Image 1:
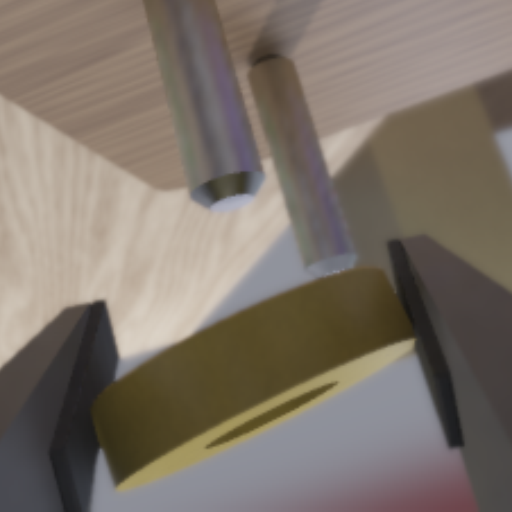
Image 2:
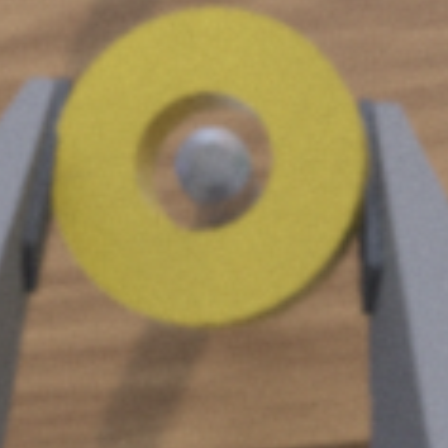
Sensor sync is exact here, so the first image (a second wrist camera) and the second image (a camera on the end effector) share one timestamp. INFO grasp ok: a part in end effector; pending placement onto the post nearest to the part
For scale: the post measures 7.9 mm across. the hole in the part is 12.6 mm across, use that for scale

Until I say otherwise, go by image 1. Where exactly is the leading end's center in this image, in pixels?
[241, 340]
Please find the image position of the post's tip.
[232, 203]
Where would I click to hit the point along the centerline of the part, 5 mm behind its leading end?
[264, 396]
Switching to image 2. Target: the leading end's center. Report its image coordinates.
[219, 174]
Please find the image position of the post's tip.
[211, 162]
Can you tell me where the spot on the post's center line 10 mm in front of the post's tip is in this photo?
[202, 146]
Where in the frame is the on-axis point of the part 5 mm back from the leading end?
[207, 163]
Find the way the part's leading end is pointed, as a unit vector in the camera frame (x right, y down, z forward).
[0.19, 0.30, 0.94]
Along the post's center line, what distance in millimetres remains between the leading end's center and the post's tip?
13 mm
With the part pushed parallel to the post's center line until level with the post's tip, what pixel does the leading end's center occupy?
[229, 193]
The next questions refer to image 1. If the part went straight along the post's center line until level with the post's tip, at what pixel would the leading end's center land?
[207, 201]
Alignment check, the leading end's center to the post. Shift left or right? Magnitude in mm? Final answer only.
Right, 2 mm
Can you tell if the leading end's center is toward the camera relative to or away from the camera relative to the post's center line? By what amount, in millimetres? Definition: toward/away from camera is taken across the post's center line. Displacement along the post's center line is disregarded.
Toward, 3 mm
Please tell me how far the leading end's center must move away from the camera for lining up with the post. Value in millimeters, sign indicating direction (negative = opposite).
3
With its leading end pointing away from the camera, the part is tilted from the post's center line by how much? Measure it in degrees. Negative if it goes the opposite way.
-1
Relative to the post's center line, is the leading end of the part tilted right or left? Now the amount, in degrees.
Left, 9°
